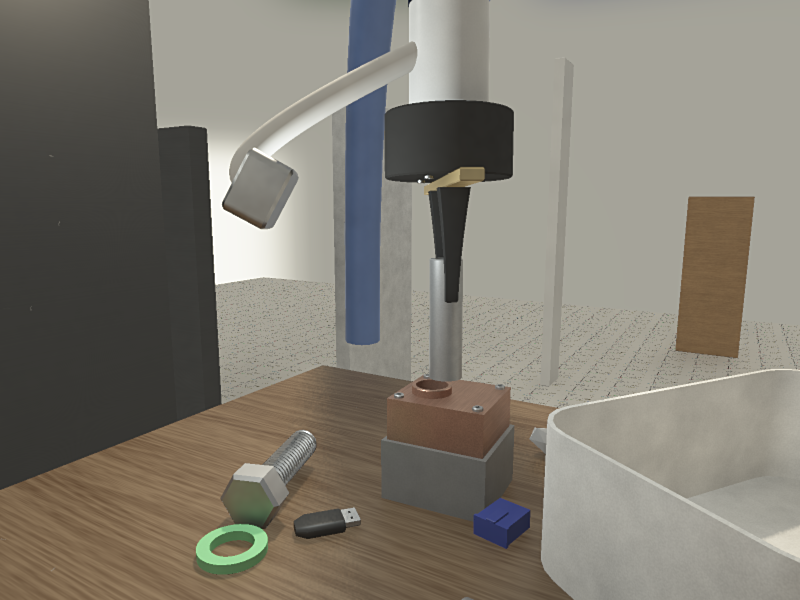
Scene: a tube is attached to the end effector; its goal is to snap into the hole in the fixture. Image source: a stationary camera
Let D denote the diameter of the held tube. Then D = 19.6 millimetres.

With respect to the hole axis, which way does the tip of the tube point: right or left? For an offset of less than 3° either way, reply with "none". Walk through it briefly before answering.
Tip at [445, 377]
30 mm back along its center line: [445, 327]
If it were straight, that would be at [446, 327]
The difference has a component of 0.5 px left
At about 1.7 px/mm, that's 0.5 / 1.7 = 0.3 mm
Its upper end leans asin(0.3 / 30) = 1° that way, so its tip points right
Final answer: none
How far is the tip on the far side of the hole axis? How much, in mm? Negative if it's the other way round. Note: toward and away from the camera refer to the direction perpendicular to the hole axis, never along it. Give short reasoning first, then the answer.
Tip at [445, 377], hole at [432, 384]
Gap along the axis ≈ 9.4 mm
Pushed straight in, it lands at [445, 392]
Its miss has a component of 7.2 px closer to the camera
Scale that way ≈ 0.52 px/mm
Offset = 7.2 / 0.52 = 13.8 mm
Final answer: -13.8
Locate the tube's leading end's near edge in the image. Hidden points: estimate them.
[445, 381]
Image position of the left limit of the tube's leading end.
[429, 376]
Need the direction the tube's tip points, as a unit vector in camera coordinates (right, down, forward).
[0.00, 0.99, 0.13]
